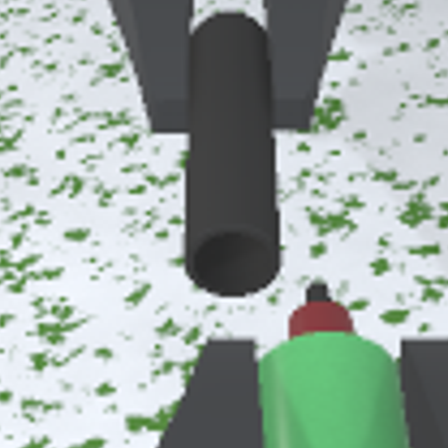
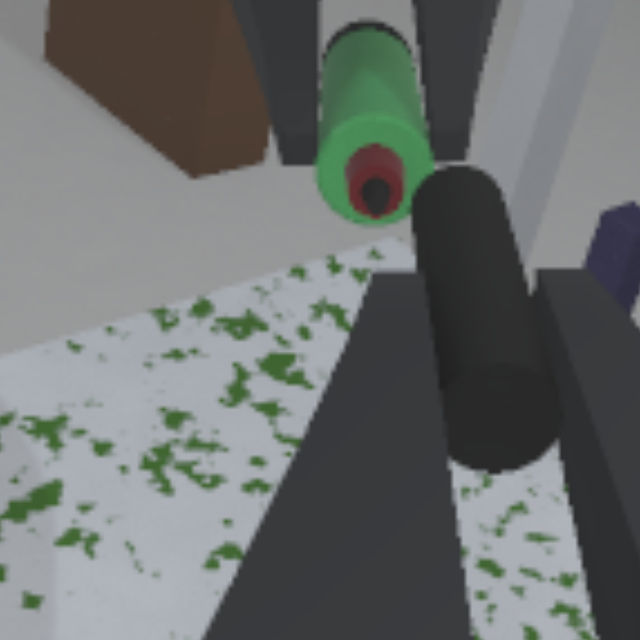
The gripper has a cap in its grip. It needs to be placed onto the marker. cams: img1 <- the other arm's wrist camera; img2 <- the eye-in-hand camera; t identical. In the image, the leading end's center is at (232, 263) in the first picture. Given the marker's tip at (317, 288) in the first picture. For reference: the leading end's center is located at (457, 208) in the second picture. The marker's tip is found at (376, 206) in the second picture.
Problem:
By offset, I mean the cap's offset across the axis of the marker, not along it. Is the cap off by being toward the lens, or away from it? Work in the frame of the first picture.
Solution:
Toward the lens, 1.4 mm.
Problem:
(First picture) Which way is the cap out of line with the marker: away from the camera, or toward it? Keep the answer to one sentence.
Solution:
It is out of line toward the camera.
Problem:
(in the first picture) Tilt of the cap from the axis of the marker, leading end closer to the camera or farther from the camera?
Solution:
Closer
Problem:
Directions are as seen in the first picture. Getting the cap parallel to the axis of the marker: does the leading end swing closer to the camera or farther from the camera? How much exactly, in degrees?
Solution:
3 deg farther
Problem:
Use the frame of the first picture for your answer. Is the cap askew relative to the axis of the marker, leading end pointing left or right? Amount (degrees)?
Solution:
0 deg
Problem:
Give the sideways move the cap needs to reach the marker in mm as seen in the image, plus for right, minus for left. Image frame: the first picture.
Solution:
+9.1 mm
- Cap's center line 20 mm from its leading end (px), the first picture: (231, 154)
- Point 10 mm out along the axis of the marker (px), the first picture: (312, 226)
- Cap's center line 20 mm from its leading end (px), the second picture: (472, 286)
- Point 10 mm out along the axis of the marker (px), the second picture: (378, 237)
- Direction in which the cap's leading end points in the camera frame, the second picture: [-0.04, -0.43, 0.90]
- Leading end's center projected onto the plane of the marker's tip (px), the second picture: (455, 198)
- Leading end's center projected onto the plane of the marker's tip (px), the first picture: (233, 284)
